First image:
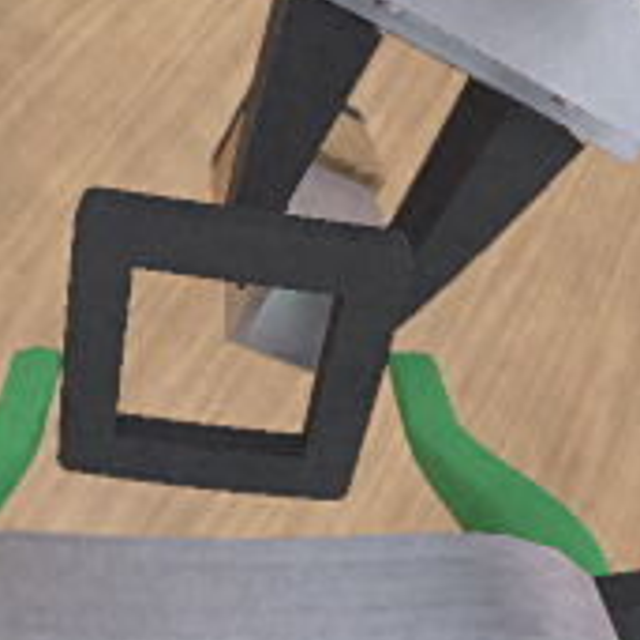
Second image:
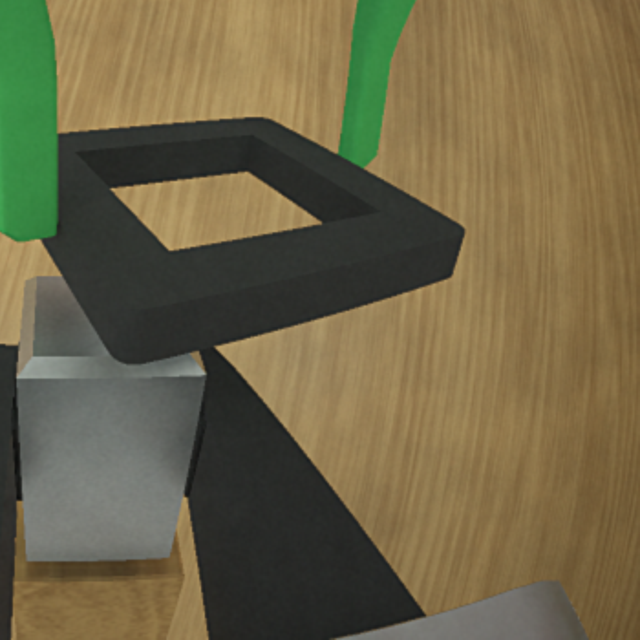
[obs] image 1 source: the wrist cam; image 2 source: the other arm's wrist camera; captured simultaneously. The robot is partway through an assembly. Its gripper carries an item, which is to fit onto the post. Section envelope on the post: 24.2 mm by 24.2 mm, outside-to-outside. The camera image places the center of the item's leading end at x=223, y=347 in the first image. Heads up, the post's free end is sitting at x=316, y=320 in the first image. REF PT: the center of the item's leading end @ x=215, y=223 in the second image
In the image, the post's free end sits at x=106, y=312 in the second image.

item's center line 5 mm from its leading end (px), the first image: x=223, y=364
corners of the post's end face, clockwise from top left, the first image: x=293, y=253, x=394, y=297, x=338, y=381, x=240, y=343
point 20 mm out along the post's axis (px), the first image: x=328, y=389
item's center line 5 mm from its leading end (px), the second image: x=219, y=191
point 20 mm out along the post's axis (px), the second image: x=112, y=179
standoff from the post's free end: 11.1 mm
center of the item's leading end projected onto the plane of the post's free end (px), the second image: x=207, y=290
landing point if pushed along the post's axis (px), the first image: x=223, y=311

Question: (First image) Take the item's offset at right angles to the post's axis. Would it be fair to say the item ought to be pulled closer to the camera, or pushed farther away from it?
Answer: pushed

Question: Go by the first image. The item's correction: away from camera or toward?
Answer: Away from the camera.

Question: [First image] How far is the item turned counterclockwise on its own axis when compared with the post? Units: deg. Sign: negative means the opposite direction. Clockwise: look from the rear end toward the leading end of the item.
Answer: +17

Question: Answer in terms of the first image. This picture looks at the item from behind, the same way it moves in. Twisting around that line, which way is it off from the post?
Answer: Counterclockwise.

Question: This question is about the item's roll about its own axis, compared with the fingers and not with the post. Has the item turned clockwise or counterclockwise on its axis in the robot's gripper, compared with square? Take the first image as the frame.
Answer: clockwise

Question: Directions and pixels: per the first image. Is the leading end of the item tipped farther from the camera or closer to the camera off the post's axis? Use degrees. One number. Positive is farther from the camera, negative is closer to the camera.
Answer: +1

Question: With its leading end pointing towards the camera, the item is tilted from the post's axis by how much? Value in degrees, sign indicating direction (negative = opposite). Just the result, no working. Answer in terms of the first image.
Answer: -1
